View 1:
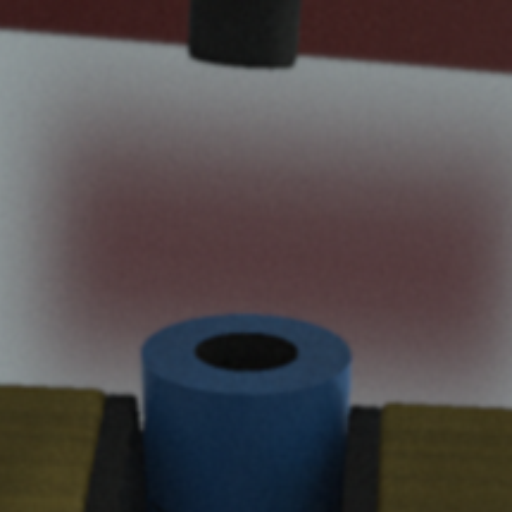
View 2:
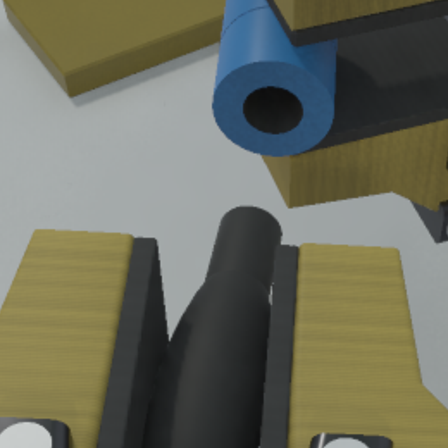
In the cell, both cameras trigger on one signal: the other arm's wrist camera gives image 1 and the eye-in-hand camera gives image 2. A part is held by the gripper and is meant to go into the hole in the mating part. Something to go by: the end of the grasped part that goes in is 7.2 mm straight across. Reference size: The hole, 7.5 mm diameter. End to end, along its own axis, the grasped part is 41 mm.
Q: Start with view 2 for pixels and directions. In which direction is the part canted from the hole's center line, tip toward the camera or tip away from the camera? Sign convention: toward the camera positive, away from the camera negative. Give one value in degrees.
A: -3

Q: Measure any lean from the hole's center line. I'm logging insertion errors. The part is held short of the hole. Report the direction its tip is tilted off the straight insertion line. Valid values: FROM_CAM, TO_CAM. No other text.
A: FROM_CAM

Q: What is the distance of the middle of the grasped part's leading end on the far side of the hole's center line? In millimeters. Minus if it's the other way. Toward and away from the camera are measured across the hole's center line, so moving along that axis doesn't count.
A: 0.5

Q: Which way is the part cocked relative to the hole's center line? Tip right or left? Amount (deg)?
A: right, 5 degrees

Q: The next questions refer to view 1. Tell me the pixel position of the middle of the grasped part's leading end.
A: (241, 61)

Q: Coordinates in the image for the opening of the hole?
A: (246, 351)

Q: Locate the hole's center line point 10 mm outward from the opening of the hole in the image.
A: (246, 213)

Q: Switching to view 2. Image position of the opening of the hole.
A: (273, 110)

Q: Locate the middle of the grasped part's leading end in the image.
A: (251, 228)

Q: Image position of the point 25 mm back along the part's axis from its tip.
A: (210, 400)

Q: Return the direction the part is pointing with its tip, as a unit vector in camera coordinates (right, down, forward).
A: [0.12, -0.77, 0.63]

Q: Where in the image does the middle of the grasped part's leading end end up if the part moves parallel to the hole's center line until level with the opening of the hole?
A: (262, 113)

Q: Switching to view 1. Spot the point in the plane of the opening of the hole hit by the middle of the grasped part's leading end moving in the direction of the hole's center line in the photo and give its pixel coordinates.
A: (242, 344)

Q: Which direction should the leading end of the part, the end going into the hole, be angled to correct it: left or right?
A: right
